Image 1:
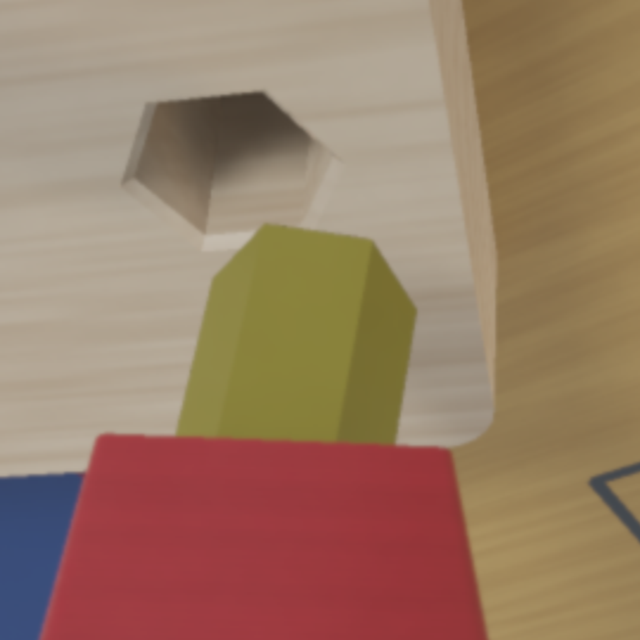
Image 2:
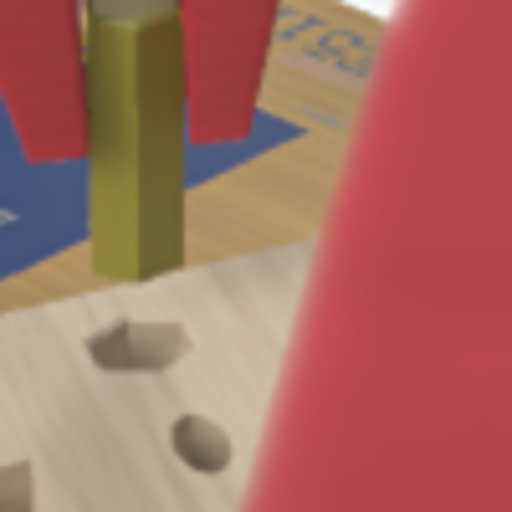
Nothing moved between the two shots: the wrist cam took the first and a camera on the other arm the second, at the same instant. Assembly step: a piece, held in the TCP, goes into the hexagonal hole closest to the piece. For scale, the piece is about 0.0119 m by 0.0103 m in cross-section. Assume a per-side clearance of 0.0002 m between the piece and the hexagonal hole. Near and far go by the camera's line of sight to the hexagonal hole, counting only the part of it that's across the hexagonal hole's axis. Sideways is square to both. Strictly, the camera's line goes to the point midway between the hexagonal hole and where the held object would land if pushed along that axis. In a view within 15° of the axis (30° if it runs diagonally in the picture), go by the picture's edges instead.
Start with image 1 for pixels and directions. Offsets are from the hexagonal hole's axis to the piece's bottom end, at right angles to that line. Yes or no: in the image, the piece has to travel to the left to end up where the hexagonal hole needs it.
Yes
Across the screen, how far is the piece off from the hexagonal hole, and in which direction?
6 mm to the right
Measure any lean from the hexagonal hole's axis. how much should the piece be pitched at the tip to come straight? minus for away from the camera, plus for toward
-2°
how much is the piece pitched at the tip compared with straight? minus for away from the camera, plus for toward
+2°
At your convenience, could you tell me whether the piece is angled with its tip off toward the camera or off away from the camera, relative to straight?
Toward
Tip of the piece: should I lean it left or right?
Left.
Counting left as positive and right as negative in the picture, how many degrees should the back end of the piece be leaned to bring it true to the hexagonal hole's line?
-5°
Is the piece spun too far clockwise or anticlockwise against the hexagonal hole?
clockwise
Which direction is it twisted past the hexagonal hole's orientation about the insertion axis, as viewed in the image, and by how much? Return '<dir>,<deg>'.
clockwise,14
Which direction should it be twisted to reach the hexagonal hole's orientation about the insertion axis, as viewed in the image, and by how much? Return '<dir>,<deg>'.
counterclockwise,14
